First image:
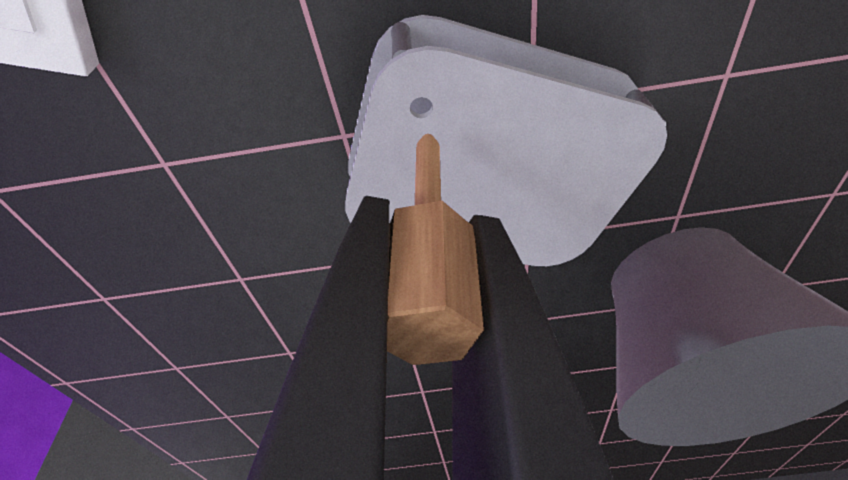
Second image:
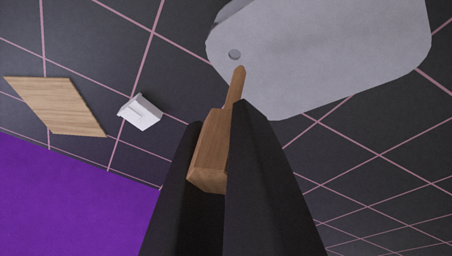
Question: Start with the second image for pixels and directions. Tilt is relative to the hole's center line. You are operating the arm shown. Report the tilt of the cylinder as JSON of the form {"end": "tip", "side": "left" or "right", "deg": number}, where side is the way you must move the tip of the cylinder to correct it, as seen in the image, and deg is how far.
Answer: {"end": "tip", "side": "left", "deg": 2}

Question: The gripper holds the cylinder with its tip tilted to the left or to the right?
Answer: The tip is tilted to the right.

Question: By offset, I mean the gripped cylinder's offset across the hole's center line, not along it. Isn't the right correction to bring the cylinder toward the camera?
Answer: Yes

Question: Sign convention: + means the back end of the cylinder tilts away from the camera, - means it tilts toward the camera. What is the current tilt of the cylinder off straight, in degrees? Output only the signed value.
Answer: +4

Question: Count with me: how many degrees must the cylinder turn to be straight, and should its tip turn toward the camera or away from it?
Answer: 4 degrees, away from the camera.

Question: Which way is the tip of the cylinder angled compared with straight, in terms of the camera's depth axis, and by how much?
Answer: Toward the camera, 4°

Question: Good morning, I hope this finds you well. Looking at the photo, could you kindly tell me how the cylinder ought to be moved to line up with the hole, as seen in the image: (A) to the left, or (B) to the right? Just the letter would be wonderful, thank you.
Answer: A

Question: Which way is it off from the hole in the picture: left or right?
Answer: Right
